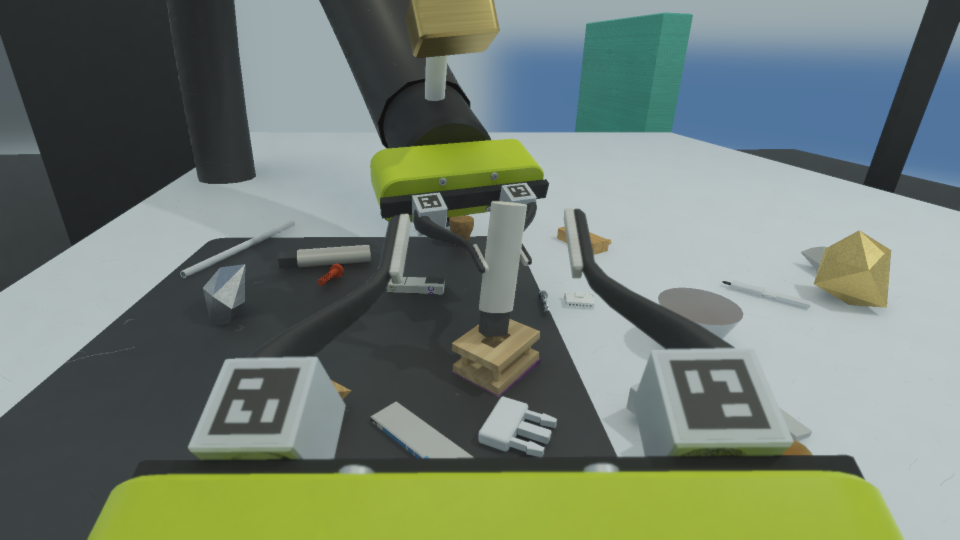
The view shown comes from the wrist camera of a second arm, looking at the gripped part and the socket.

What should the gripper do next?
Tilt the gripped part's rear end 7 degrees to the left and 13 degrees nearer to the camera, pivoting on its leading end. Roll it 23 degrees anticlockwise, as seen from its rear end. Move the gripped part 1.8 mm to the right and 1.0 mm nearer to the camera. Then guide it straight in.

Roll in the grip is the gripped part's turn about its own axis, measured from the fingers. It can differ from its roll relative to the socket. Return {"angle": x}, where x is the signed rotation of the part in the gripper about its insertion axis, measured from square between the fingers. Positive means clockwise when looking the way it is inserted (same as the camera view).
{"angle": -8}

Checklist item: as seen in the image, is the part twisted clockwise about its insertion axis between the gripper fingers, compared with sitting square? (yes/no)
No

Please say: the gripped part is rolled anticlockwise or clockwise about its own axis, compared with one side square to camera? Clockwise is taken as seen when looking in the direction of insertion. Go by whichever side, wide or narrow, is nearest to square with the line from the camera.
anticlockwise
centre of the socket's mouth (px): [495, 338]
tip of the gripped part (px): [492, 333]
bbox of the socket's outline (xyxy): [479, 328, 511, 348]
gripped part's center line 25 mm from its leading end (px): [498, 292]
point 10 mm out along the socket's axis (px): [495, 323]
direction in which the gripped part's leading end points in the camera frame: [-0.11, 0.96, 0.24]
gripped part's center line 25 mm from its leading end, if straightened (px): [492, 296]
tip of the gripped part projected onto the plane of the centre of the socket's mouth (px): [492, 337]
